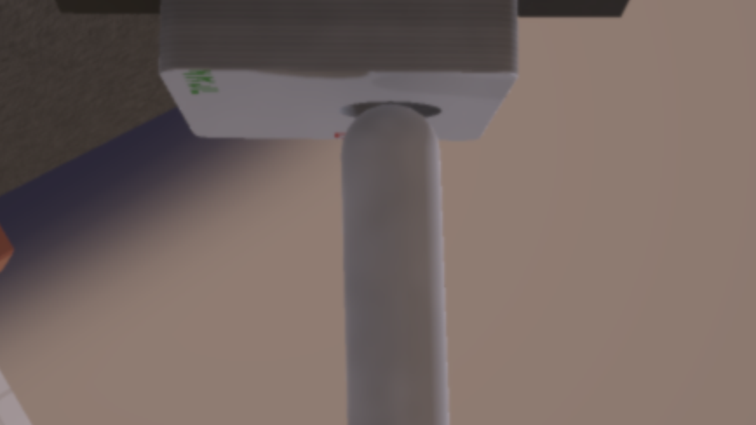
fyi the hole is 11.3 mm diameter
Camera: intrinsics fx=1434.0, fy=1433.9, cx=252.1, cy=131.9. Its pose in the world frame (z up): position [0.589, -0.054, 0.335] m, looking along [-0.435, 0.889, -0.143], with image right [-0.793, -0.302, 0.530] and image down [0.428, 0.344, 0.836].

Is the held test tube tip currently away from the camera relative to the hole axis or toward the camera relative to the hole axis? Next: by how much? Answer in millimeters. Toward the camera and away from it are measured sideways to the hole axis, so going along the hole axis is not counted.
Toward, 16.8 mm
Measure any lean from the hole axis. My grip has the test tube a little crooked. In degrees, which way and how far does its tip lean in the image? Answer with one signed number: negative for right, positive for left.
2°
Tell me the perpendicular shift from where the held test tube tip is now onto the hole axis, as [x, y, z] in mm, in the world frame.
[-7.3, 15.1, 0.8]
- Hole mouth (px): [389, 111]
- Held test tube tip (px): [388, 105]
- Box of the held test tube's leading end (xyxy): [379, 104, 398, 107]
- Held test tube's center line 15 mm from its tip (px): [393, 259]
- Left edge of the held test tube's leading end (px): [379, 106]
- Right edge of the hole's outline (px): [441, 111]
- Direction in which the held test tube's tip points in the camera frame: [-0.01, -0.99, 0.16]
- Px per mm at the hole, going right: 9.2
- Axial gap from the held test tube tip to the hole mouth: 2.6 mm
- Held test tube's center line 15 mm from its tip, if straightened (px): [387, 259]
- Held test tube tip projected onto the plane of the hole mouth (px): [389, 80]
